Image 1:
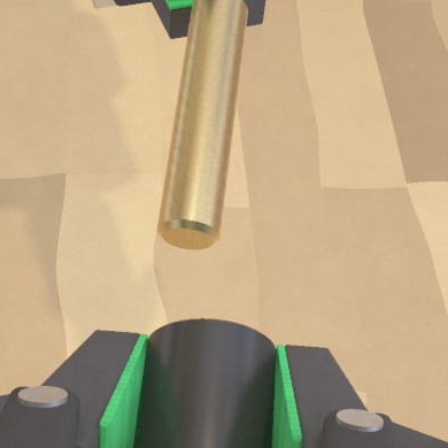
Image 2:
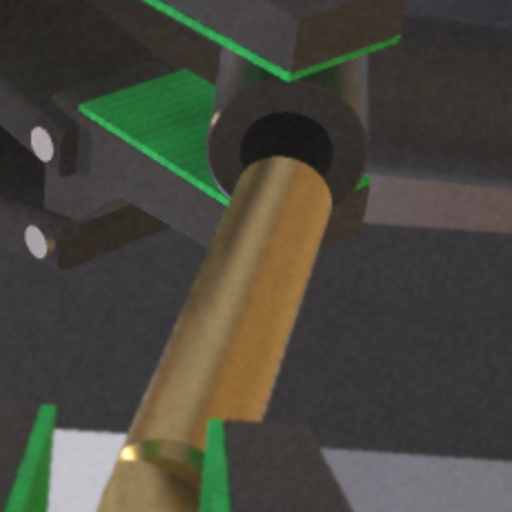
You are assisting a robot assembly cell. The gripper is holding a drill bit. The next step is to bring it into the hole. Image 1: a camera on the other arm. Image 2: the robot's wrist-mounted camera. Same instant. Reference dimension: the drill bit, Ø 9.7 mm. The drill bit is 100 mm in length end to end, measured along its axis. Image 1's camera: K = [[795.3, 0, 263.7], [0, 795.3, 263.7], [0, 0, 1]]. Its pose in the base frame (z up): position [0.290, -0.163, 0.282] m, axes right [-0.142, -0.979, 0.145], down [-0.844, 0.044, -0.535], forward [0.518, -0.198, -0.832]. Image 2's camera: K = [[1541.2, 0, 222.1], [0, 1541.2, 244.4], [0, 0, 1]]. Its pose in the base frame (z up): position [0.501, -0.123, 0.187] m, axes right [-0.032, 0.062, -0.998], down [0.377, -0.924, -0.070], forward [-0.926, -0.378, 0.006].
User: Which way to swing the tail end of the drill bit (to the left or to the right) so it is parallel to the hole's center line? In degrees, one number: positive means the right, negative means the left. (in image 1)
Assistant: -1
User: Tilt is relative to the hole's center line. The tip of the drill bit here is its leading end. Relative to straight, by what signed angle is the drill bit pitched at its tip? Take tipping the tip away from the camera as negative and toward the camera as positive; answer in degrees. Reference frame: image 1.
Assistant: -9°
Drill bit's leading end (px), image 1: (187, 239)
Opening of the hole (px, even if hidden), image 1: (212, 346)
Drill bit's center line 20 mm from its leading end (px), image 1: (203, 126)
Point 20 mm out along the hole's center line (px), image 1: (222, 228)
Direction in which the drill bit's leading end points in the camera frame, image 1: [-0.09, 0.92, -0.38]
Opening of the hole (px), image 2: (286, 153)
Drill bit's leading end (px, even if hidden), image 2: (285, 194)
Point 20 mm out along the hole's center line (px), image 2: (277, 251)
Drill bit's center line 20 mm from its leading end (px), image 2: (241, 309)
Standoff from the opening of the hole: 17.5 mm
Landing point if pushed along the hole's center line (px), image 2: (292, 112)
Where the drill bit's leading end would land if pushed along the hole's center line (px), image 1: (175, 343)
